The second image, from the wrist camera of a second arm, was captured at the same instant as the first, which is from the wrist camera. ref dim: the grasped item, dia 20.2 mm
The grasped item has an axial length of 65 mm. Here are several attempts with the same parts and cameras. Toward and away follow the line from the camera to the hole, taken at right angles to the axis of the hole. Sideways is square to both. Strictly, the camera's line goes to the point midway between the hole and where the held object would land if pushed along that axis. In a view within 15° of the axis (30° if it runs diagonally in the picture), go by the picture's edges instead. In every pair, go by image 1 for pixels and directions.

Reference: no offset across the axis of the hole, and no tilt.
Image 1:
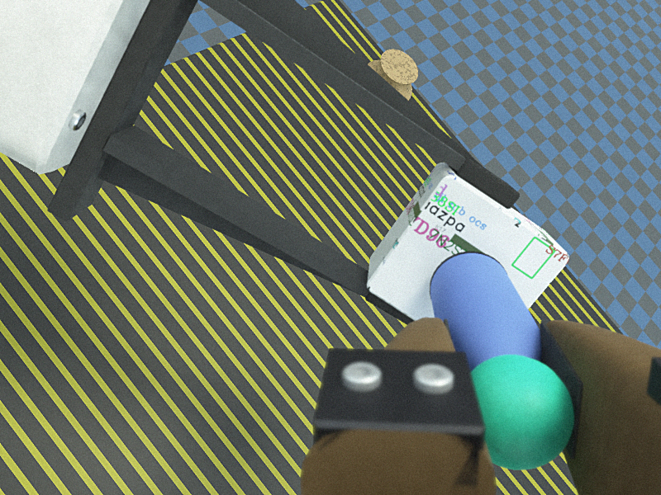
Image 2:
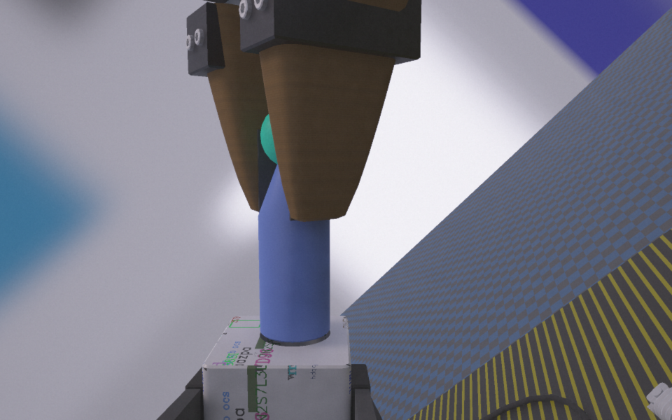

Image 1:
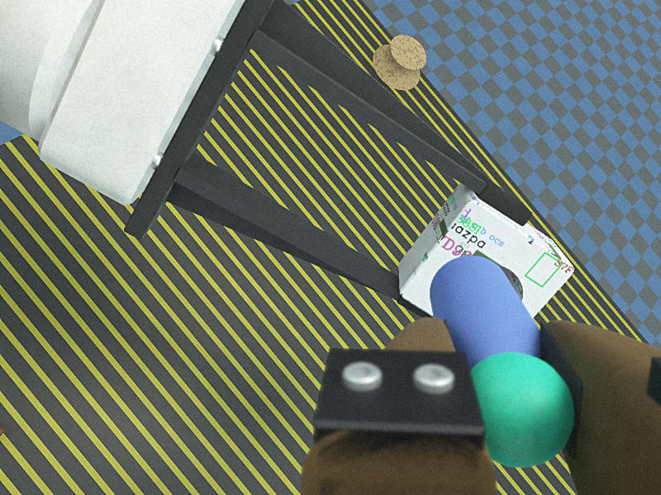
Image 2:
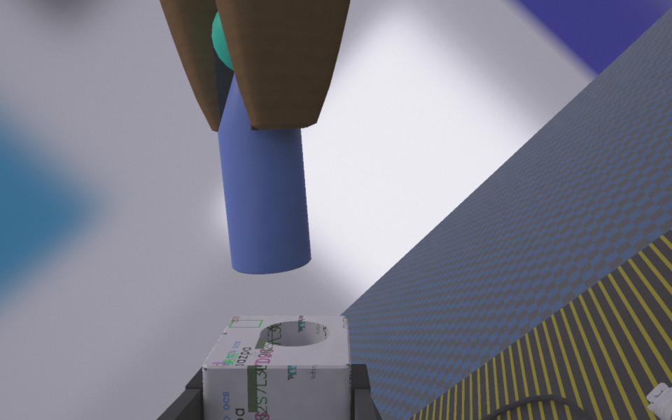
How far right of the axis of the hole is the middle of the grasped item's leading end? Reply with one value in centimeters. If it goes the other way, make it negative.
-0.5
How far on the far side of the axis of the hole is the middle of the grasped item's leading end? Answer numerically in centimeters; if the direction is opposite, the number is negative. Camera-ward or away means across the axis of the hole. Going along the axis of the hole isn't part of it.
-1.4
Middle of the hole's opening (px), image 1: (488, 295)
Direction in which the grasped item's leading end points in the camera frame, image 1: [0.09, -0.26, 0.96]

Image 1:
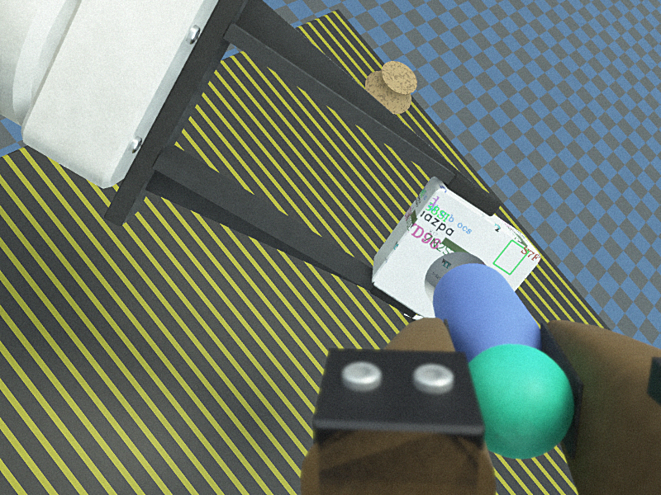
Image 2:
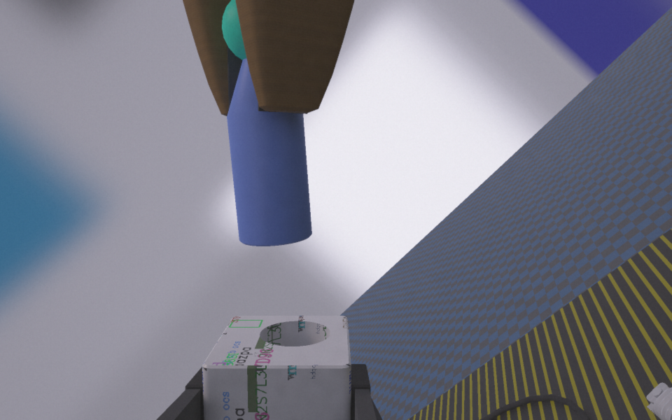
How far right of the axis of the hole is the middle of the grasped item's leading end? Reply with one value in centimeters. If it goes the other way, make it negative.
0.2
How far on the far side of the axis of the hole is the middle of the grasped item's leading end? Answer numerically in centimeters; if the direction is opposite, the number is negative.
-0.5
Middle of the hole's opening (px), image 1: (457, 283)
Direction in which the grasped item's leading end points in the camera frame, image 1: [0.12, -0.20, 0.97]

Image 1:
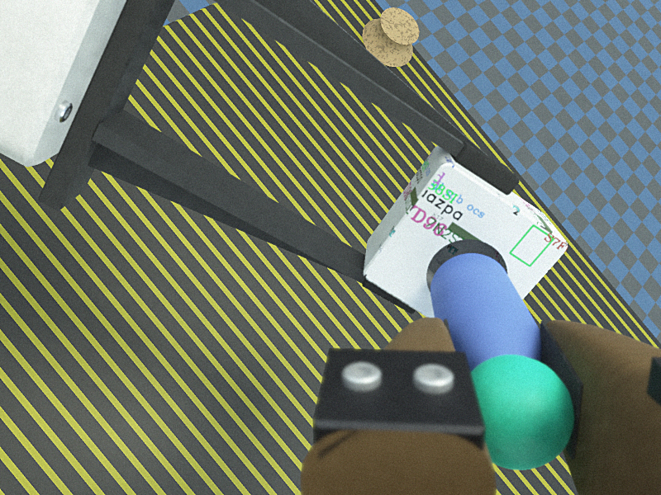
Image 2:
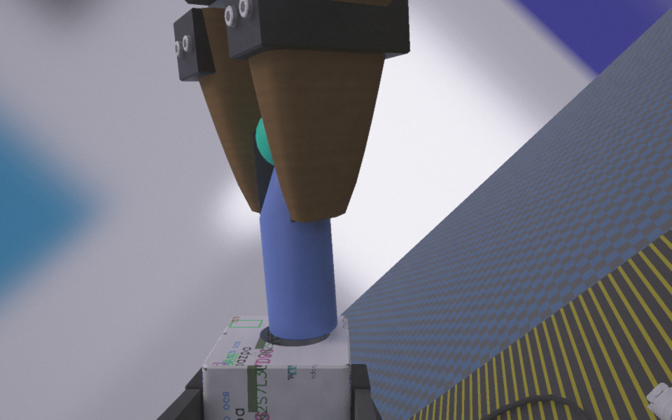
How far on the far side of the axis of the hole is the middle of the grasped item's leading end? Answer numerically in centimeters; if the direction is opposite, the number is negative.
0.3
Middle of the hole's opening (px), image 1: (466, 276)
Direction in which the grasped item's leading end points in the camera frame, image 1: [0.10, -0.28, 0.95]

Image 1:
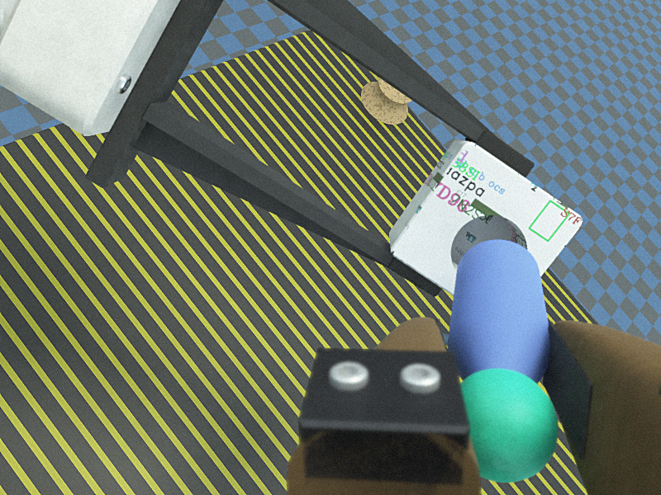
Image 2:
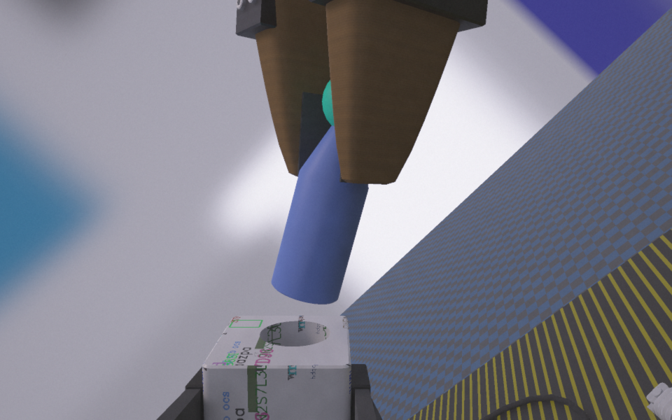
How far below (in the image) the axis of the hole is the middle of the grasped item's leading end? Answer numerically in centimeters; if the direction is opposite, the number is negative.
0.3
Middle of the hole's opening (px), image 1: (488, 252)
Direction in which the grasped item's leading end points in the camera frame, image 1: [0.25, -0.40, 0.88]

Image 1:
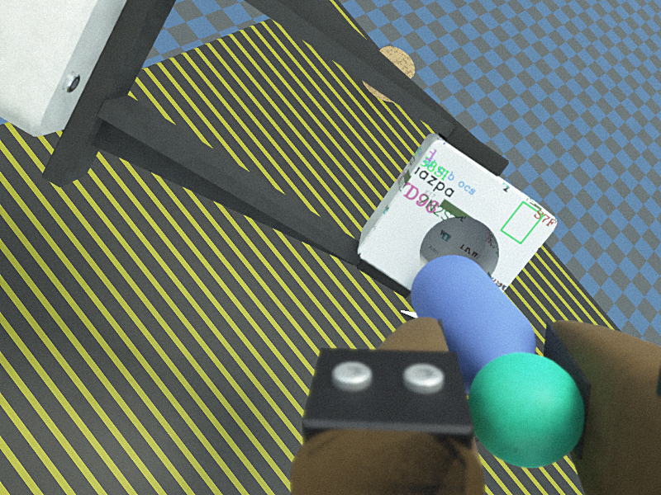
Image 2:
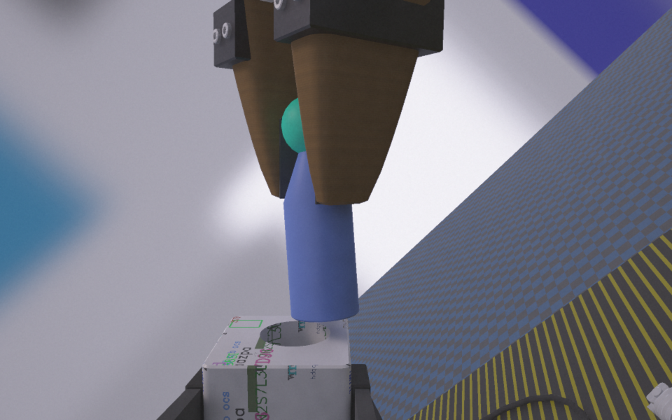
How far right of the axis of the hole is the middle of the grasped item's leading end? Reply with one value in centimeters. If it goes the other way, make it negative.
-0.5
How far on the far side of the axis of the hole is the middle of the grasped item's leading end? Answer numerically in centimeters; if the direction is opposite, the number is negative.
0.7
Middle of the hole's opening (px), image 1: (459, 254)
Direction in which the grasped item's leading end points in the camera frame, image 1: [-0.02, -0.27, 0.96]
